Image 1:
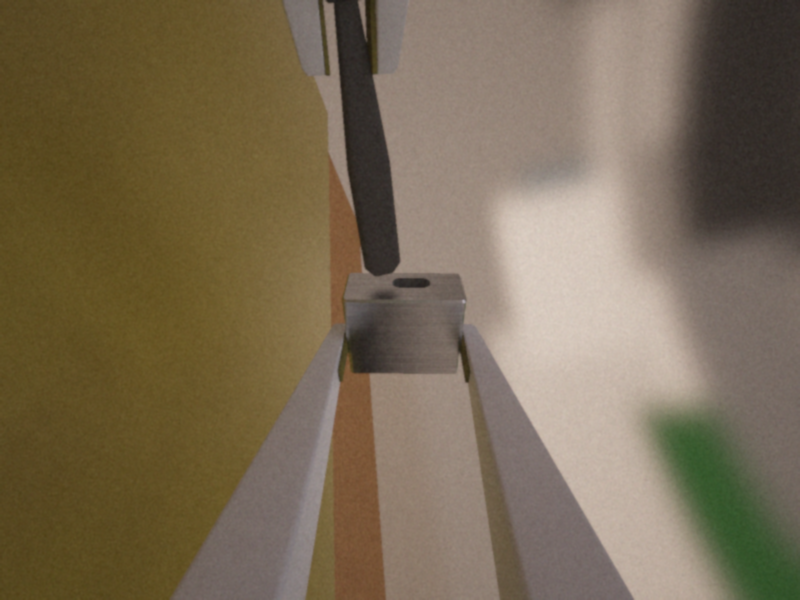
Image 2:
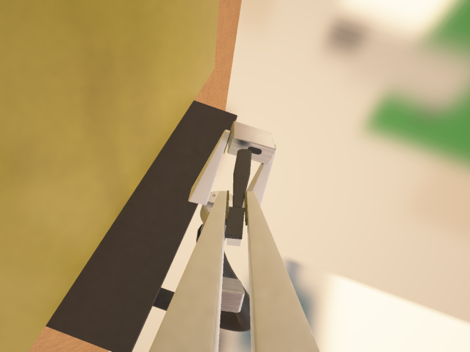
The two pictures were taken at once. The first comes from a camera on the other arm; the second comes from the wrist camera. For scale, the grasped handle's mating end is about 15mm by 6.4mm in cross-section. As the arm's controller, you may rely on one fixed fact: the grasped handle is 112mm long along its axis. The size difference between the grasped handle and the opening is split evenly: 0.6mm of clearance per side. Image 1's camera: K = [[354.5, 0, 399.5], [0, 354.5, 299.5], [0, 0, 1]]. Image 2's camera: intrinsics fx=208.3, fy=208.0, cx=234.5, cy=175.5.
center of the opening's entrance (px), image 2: (254, 150)
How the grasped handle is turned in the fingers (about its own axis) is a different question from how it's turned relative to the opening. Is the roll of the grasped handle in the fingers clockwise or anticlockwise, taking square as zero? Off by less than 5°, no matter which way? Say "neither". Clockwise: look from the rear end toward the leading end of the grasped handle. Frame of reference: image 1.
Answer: neither
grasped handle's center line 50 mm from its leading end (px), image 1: (365, 142)
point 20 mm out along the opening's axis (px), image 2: (255, 160)
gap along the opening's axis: 5.2 mm
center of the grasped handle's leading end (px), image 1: (383, 272)
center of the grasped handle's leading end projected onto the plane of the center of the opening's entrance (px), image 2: (244, 148)
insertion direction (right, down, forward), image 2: [0.02, -0.61, 0.79]
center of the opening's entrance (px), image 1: (411, 282)
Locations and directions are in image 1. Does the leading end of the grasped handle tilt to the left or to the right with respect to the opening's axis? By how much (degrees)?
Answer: right, 5.2°
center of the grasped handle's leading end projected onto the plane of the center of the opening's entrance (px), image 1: (384, 283)
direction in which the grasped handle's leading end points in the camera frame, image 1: [0.09, 0.80, 0.59]
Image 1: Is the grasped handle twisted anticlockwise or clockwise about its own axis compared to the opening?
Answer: anticlockwise
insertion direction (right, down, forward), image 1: [0.00, 0.81, 0.59]
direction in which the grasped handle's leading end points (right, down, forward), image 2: [0.10, -0.59, 0.80]
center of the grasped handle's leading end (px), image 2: (244, 150)
